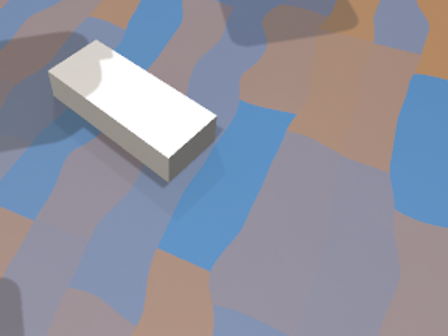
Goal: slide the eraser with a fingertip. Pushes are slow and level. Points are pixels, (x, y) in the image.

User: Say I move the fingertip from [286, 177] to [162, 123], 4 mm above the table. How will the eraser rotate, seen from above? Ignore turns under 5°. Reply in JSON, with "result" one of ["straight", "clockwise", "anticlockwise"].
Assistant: {"result": "straight"}
